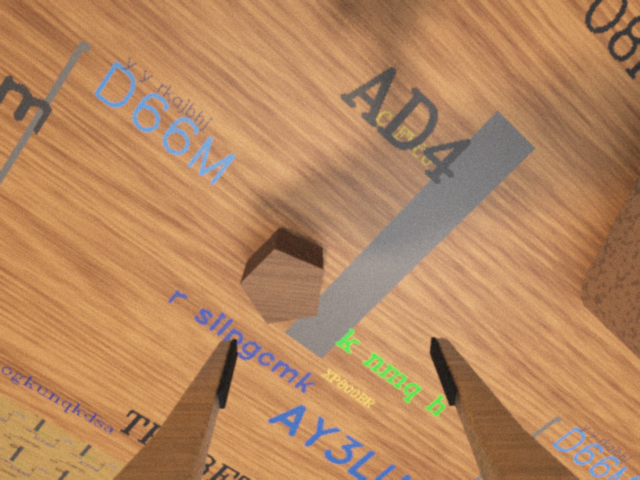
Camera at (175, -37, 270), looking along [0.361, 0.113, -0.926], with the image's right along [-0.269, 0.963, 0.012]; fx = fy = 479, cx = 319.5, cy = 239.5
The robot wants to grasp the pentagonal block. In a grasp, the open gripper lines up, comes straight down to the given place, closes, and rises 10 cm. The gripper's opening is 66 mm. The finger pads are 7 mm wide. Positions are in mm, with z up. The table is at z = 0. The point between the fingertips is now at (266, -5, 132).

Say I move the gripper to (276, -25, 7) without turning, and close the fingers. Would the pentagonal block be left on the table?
Yes

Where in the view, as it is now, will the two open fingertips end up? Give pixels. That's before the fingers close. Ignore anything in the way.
(232, 228) and (344, 227)
